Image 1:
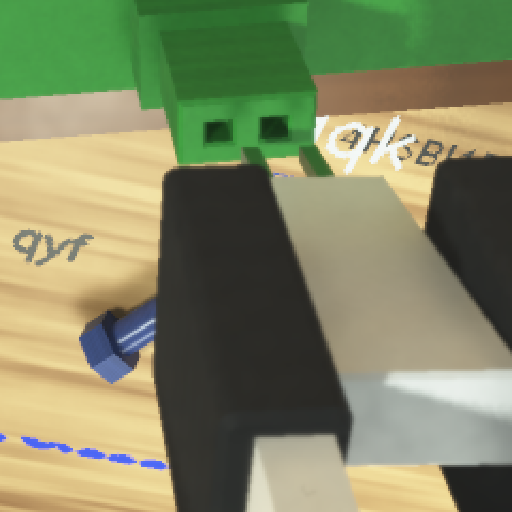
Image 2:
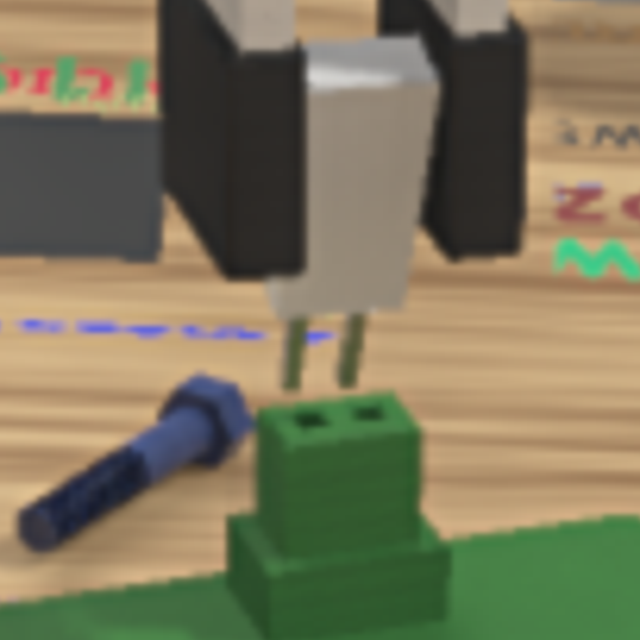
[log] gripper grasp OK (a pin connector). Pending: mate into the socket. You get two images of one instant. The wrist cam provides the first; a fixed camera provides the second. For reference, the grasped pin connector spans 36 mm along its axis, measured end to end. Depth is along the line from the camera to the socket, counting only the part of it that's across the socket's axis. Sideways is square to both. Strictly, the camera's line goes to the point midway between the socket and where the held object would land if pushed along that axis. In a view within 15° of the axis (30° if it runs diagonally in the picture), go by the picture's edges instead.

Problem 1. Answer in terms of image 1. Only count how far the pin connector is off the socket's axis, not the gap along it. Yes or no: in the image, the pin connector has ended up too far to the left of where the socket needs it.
No
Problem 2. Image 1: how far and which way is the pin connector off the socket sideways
2 mm right
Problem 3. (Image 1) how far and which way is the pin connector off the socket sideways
2 mm right
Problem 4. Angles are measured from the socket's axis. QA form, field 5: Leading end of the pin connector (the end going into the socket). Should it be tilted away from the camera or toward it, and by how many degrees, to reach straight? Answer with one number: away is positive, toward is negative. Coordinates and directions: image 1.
-15°
